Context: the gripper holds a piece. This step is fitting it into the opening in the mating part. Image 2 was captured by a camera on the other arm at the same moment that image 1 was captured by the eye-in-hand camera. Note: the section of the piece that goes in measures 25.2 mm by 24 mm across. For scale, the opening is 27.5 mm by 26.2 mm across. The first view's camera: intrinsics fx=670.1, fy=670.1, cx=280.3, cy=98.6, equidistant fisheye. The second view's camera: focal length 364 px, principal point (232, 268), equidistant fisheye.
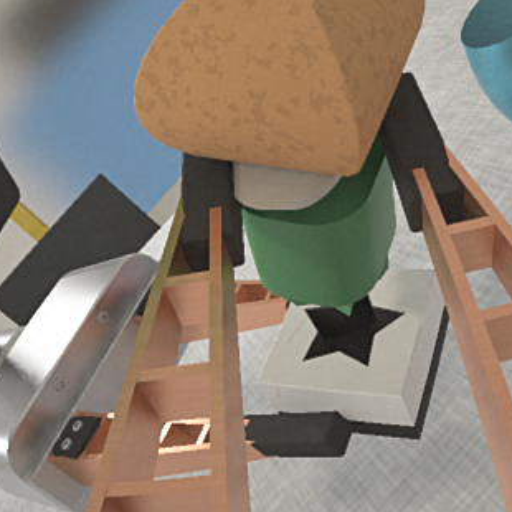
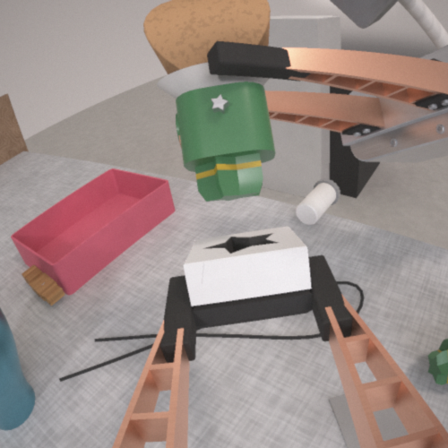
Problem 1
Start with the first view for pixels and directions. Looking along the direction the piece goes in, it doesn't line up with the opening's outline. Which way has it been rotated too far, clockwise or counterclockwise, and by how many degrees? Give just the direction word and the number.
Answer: clockwise 2

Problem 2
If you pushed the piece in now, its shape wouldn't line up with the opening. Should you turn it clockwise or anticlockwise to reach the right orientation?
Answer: Turn it anticlockwise.

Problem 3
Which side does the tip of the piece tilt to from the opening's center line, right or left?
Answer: Left

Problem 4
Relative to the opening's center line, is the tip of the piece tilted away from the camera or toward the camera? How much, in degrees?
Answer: Away, 7°

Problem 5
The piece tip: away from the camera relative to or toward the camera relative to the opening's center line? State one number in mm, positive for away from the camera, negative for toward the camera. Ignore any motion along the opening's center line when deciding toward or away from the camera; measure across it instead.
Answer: -0.6
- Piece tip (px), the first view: (335, 283)
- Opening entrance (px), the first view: (348, 325)
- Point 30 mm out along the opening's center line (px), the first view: (312, 247)
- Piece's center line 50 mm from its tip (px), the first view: (304, 119)
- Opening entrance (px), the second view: (243, 242)
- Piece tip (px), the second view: (235, 197)
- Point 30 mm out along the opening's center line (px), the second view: (230, 161)
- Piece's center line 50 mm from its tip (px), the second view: (217, 72)
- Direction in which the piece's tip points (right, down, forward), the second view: [0.14, 0.99, 0.09]
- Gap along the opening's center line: 16.8 mm
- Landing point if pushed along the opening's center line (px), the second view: (242, 241)
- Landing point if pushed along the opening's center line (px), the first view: (354, 324)

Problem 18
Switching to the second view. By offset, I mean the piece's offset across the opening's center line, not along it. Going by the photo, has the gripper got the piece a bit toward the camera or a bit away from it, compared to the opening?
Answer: A bit away from the camera, 1.5 mm.

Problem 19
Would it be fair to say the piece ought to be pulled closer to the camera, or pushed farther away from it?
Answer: pulled
